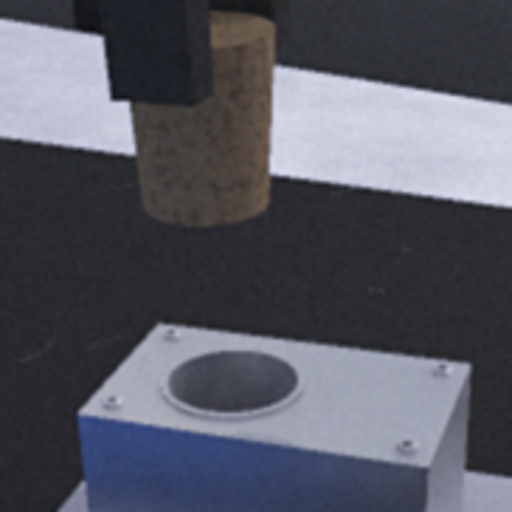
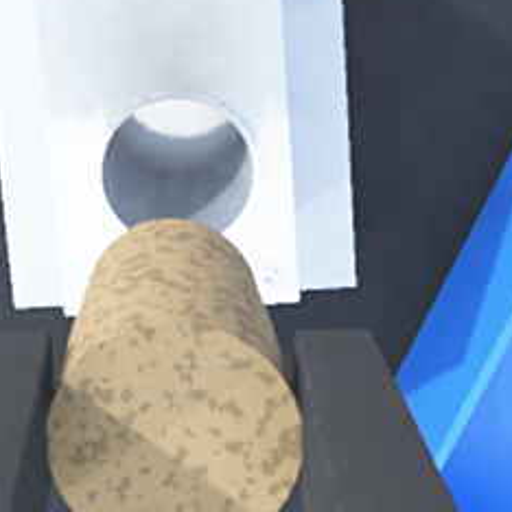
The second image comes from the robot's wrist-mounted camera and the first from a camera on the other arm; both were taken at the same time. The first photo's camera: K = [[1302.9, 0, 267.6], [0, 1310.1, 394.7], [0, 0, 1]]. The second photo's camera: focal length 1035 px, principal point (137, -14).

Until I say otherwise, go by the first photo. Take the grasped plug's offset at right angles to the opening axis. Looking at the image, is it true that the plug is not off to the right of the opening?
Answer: Yes
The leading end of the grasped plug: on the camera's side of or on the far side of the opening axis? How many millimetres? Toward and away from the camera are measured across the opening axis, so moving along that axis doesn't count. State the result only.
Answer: 3 mm to the far side
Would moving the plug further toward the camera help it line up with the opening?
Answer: Yes
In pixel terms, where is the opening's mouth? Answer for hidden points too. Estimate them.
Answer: (232, 380)
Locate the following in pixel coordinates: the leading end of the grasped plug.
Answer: (205, 202)
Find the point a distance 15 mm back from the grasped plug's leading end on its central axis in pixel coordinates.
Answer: (202, 131)
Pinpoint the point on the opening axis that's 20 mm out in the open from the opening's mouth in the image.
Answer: (229, 296)
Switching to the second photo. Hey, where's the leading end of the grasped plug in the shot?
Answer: (172, 300)
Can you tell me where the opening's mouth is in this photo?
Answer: (177, 174)
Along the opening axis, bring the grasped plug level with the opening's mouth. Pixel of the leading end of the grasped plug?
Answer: (170, 200)
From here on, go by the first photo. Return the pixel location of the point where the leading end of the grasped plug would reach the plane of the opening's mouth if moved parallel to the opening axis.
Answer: (213, 373)
